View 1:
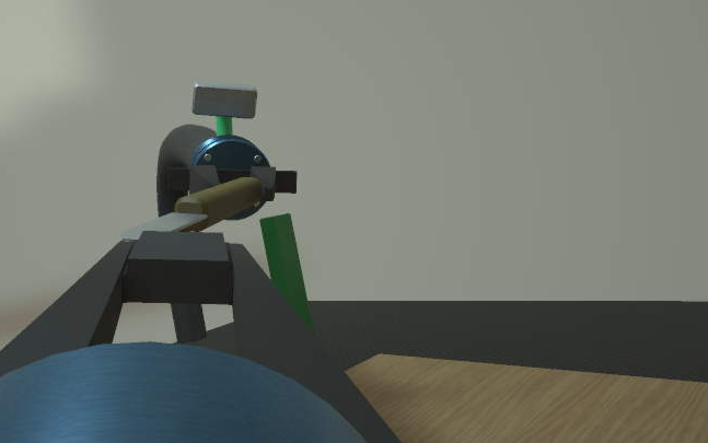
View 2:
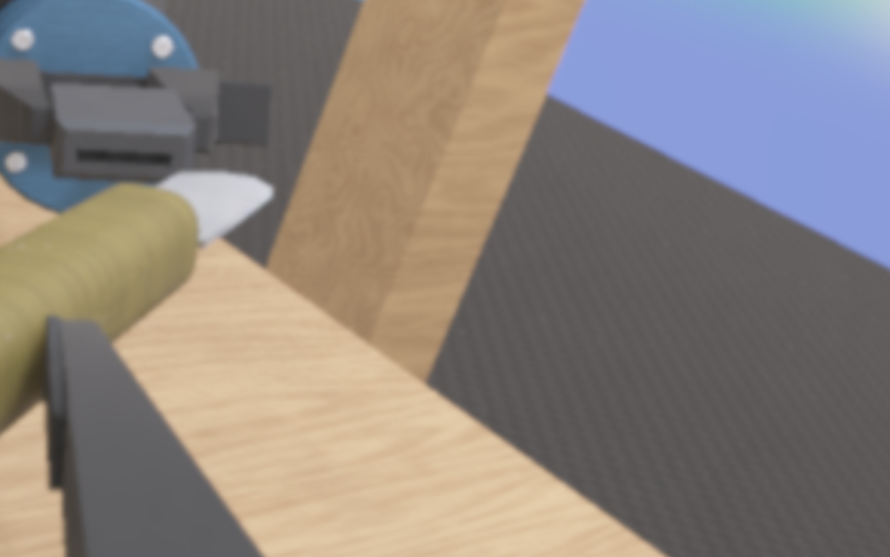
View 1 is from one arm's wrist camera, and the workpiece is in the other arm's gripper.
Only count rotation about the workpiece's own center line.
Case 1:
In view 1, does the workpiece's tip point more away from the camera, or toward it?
toward

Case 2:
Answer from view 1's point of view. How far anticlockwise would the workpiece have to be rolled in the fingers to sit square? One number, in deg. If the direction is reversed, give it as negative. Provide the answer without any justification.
-2

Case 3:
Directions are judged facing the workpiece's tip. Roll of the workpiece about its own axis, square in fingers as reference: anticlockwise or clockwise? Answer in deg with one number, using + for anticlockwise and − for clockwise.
2
